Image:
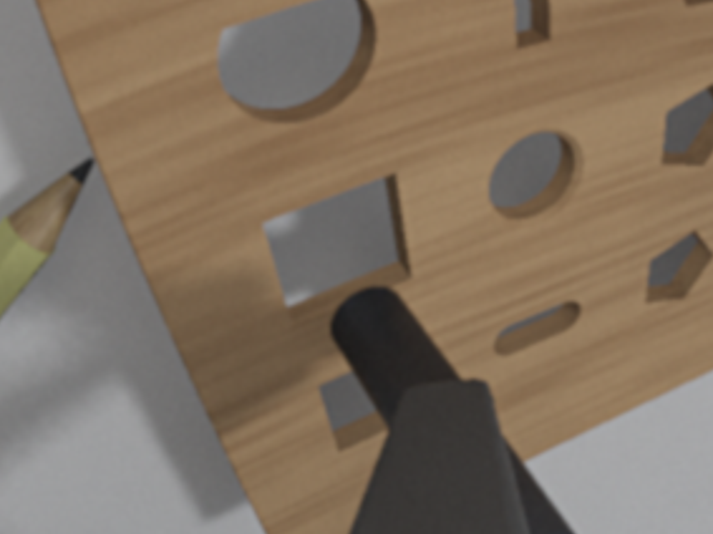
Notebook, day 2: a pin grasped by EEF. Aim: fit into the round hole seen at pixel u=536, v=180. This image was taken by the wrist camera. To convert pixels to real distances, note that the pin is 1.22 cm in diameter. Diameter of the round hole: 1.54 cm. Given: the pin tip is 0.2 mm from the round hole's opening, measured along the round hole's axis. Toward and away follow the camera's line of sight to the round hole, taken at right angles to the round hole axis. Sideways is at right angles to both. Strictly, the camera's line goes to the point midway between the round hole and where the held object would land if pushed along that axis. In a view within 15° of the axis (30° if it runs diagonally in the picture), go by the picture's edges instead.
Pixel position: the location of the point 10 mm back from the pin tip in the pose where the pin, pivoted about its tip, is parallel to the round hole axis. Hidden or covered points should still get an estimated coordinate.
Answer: x=395, y=359
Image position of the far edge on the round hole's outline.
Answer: x=555, y=209
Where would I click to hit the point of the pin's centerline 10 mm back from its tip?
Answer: x=394, y=359
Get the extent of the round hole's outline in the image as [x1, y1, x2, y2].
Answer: [492, 135, 578, 223]
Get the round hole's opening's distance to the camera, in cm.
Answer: 12.9 cm
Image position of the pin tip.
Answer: x=367, y=319
